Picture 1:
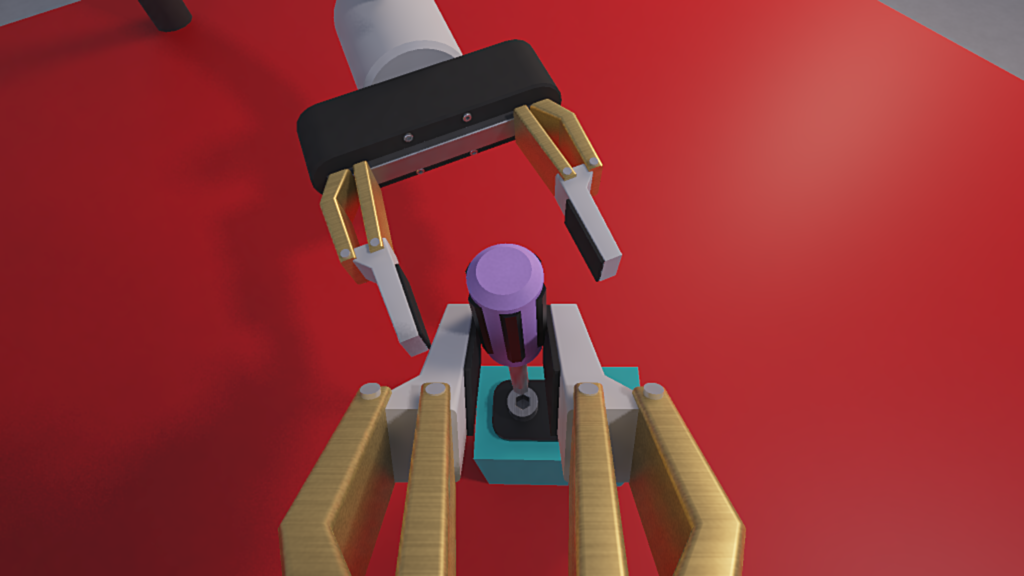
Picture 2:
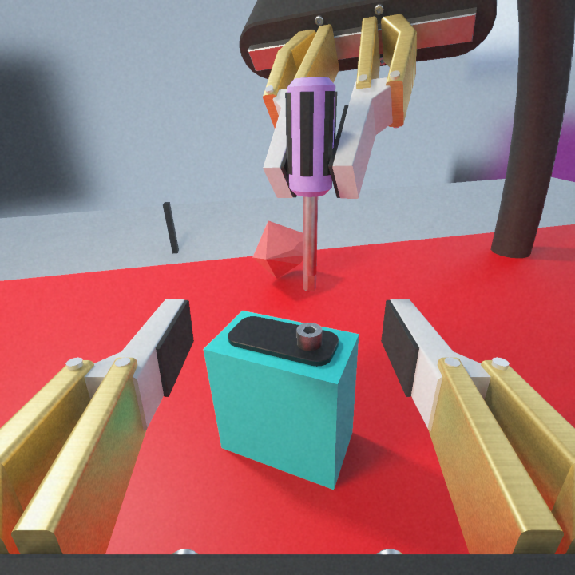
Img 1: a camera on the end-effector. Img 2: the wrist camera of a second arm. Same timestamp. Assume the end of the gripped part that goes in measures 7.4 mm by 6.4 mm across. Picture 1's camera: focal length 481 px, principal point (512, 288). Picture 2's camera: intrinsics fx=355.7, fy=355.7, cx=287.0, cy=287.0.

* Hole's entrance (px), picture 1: (522, 401)
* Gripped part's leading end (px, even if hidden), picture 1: (520, 387)
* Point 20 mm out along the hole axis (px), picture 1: (521, 388)
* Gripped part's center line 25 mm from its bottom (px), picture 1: (518, 368)
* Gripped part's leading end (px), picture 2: (309, 289)
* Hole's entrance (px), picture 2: (309, 329)
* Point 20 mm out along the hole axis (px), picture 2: (309, 300)
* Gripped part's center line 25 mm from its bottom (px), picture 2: (310, 247)
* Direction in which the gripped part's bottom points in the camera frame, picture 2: [0.02, 0.89, 0.46]
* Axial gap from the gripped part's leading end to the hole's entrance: 26.3 mm
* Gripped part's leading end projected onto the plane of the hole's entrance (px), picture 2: (310, 328)
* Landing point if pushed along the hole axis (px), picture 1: (522, 404)

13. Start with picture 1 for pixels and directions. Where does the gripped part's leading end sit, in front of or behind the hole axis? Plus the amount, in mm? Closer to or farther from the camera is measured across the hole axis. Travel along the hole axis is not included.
1.4 mm in front

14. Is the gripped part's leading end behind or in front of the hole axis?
In front

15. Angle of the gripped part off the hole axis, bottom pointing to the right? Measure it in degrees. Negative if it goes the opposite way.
1

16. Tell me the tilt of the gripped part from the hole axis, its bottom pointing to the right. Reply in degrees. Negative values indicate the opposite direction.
1

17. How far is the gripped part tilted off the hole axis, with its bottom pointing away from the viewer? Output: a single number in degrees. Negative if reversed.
0

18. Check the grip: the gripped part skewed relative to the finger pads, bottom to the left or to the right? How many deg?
3° right

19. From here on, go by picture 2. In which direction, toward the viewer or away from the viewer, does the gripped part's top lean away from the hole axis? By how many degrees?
0°
